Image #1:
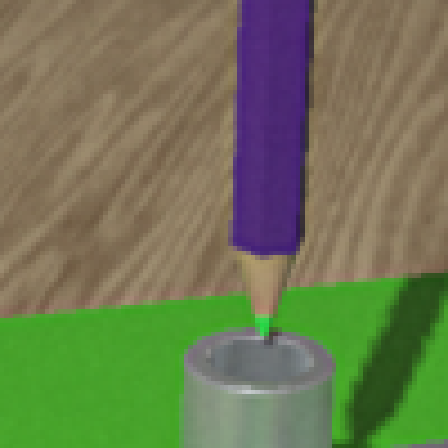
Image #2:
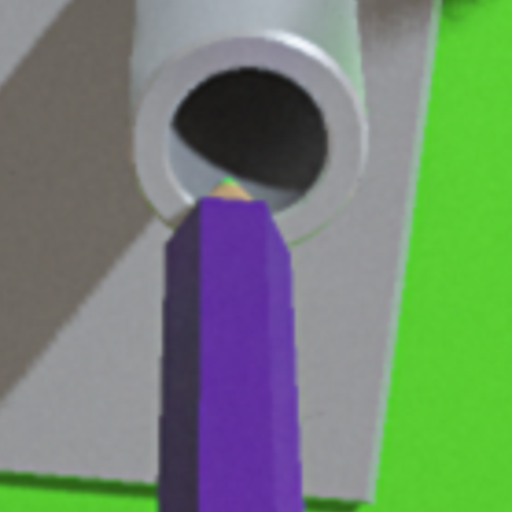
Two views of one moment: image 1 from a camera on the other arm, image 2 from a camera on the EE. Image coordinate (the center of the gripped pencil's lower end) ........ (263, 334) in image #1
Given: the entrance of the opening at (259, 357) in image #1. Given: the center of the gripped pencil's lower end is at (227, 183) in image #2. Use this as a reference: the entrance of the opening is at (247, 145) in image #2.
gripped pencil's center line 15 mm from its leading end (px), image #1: (269, 189)
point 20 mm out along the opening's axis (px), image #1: (267, 161)
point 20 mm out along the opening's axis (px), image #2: (250, 286)
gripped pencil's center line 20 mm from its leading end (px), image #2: (228, 327)
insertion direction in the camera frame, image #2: [0.03, -0.50, 0.87]
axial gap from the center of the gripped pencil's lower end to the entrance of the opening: 1.4 mm
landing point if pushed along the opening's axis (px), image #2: (227, 174)
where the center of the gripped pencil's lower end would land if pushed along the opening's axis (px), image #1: (263, 348)

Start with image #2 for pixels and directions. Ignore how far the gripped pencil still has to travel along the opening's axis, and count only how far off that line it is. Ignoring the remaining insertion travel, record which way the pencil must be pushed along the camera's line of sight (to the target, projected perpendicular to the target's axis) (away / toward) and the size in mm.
Toward, 1.8 mm

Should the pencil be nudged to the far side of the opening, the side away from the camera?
No

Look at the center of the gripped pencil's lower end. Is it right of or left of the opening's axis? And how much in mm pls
1.2 mm left
